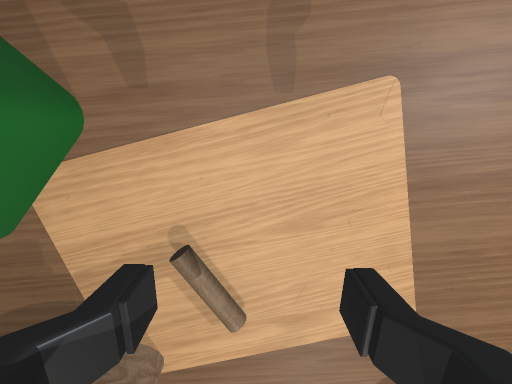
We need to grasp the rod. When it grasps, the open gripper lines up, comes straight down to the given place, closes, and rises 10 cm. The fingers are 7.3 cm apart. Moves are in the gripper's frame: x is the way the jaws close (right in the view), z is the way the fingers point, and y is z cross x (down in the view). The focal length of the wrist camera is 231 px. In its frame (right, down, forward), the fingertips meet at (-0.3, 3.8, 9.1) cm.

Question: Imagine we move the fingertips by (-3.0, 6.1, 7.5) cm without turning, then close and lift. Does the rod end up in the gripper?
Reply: Yes.
